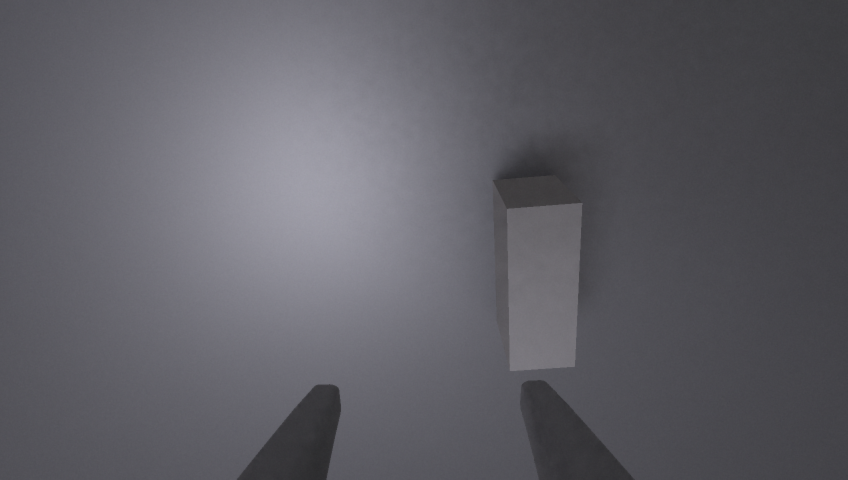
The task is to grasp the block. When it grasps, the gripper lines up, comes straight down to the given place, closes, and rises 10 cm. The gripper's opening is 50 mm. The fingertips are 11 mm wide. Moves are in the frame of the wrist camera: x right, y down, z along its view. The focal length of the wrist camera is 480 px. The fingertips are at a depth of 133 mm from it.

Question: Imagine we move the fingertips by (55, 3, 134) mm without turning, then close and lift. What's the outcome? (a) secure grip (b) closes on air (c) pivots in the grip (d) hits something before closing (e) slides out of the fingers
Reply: a

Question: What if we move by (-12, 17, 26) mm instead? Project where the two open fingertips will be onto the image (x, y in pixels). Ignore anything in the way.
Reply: (318, 422) and (469, 420)

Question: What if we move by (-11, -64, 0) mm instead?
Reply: (299, 167) and (479, 163)

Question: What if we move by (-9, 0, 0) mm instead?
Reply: (306, 398) and (486, 395)

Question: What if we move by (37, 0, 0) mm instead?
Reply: (474, 398) and (654, 395)

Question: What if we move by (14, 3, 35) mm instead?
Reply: (397, 375) and (541, 372)

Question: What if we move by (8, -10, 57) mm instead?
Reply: (384, 325) and (510, 322)

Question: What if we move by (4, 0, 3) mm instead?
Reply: (355, 395) and (531, 391)
